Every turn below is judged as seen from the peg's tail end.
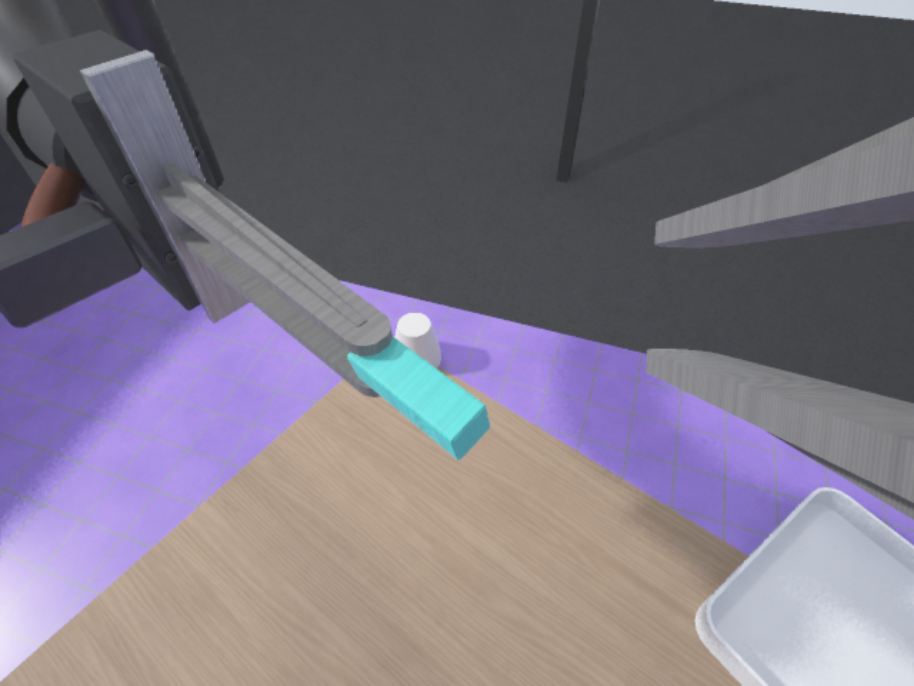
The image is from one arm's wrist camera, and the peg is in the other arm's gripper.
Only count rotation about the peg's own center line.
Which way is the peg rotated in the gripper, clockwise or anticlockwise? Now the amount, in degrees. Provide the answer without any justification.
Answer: 10° clockwise
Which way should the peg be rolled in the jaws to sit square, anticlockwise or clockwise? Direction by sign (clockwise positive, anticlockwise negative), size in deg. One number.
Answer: -10
